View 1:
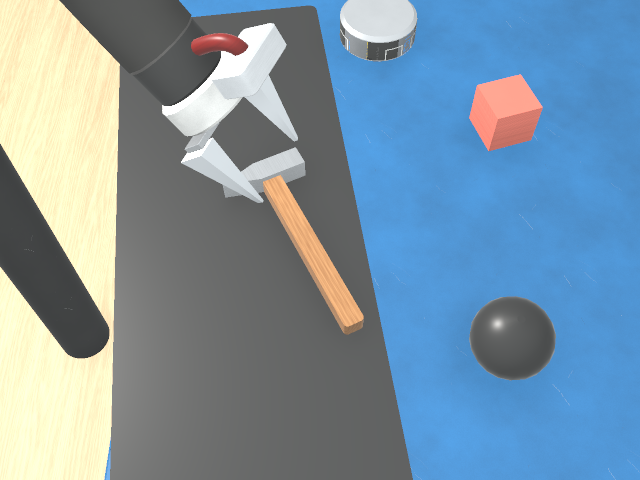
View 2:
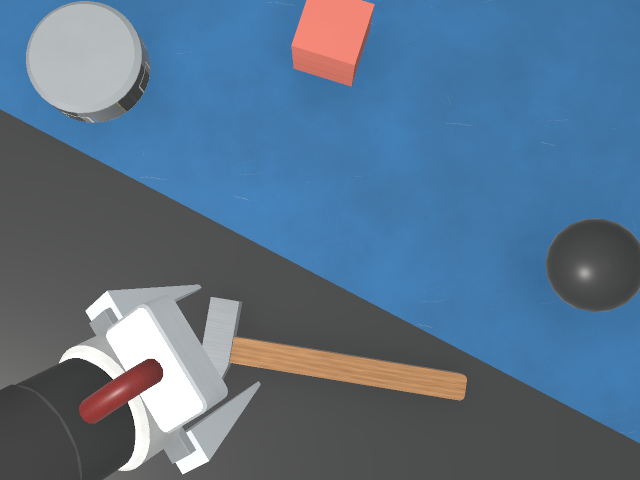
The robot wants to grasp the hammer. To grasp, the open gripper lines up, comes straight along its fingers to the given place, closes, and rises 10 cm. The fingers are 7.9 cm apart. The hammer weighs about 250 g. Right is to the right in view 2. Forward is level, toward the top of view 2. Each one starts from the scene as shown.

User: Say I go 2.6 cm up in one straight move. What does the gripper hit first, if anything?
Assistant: Nothing

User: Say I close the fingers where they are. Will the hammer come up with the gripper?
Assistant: No

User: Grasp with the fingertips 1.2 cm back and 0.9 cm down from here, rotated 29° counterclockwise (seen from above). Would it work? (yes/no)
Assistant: yes

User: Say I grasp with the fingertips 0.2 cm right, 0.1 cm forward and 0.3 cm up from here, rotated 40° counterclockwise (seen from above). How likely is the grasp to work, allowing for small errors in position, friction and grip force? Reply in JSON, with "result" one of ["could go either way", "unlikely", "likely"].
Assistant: {"result": "could go either way"}

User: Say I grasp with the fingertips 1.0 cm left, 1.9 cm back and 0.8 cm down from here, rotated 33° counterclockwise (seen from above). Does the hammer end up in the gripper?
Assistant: Yes

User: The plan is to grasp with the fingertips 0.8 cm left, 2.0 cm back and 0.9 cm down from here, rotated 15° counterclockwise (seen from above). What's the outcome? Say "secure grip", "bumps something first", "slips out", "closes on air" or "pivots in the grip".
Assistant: secure grip

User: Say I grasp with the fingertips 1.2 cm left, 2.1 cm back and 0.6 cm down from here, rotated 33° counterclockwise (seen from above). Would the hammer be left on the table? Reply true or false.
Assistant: false

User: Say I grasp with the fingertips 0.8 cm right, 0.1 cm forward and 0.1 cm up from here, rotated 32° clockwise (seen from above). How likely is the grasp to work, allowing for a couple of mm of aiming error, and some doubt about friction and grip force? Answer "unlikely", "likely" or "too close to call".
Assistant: unlikely

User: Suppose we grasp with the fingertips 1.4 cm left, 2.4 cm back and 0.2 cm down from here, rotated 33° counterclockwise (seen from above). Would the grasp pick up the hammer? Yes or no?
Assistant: Yes
